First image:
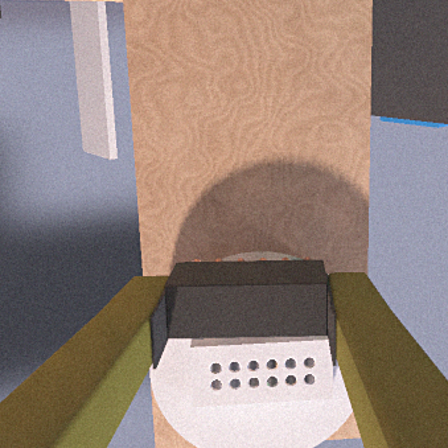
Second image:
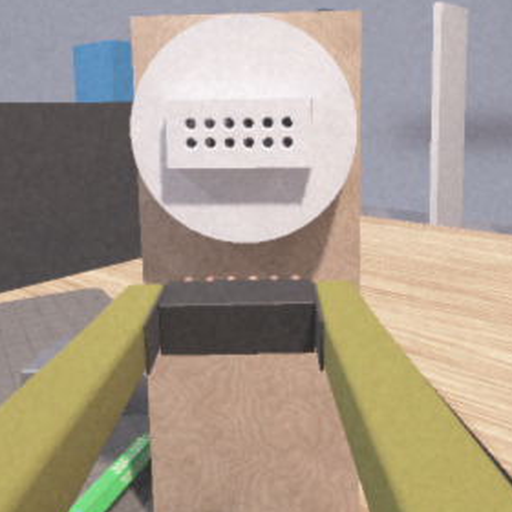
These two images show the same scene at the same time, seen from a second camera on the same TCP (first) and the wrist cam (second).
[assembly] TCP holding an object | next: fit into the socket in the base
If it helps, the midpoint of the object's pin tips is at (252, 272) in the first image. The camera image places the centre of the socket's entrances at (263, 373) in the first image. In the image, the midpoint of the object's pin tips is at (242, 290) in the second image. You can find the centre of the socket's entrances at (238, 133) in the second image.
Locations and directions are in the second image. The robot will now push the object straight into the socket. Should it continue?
Not yet. Swing the object's tail end 4° left and 3° up in the image, pivoting on its leading end. Move the object 3 mm left and 37 mm up in the image. Then guide it straight in.
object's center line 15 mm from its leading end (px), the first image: (248, 297)
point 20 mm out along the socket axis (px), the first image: (266, 419)
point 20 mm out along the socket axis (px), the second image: (227, 137)
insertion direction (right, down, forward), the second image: [0.07, -0.13, 0.99]
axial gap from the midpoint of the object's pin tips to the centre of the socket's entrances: 17 mm
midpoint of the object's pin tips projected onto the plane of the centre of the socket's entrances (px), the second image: (250, 269)
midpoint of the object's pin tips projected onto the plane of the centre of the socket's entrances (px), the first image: (250, 246)
